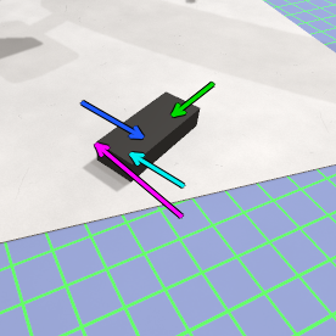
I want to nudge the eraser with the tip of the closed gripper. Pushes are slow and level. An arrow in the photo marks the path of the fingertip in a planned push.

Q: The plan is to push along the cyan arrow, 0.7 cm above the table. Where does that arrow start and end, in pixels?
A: From (182, 185) to (131, 154)

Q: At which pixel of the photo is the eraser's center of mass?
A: (150, 133)

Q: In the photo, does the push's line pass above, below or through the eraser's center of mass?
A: Below it

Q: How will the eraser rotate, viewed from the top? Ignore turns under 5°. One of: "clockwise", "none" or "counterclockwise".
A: clockwise
